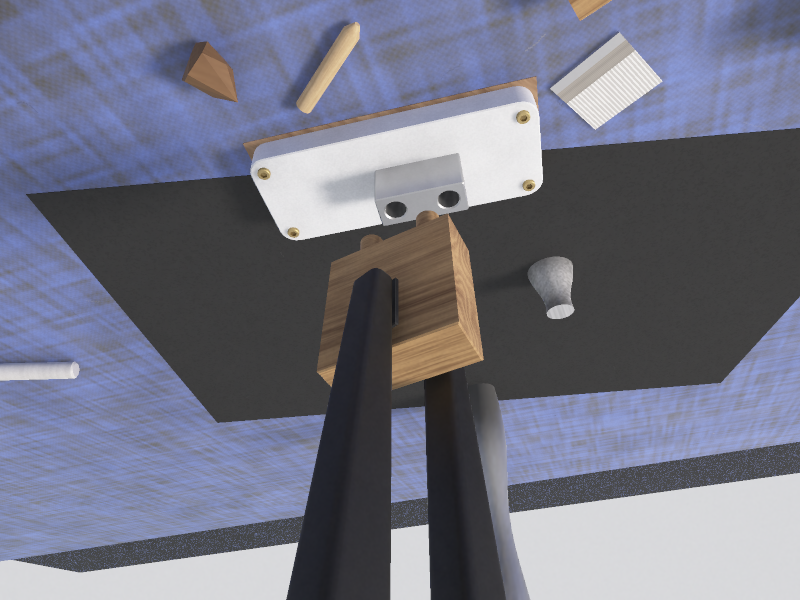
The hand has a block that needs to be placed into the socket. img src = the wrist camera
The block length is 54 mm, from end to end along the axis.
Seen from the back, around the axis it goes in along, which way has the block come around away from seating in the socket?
Counterclockwise
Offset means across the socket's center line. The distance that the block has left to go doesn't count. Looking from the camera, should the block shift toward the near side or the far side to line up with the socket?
Far side
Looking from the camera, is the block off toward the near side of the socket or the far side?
Near side
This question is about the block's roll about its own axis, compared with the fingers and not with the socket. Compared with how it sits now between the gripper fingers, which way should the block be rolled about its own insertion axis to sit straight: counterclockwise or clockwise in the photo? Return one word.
counterclockwise
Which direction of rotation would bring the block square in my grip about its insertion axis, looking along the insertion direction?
Counterclockwise
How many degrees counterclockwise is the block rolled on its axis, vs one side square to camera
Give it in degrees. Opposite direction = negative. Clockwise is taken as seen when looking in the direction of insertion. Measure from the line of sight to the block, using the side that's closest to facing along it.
28
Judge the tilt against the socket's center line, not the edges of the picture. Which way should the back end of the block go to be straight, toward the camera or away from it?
Away from the camera, by 6°.
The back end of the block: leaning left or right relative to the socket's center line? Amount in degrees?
1° left
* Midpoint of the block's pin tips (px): [399, 231]
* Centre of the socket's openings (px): [422, 205]
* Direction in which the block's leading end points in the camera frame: [0.00, -0.68, 0.73]
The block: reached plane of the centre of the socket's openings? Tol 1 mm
No
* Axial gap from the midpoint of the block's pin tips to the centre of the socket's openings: 27 mm
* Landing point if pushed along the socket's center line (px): [397, 176]
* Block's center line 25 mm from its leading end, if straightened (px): [402, 292]
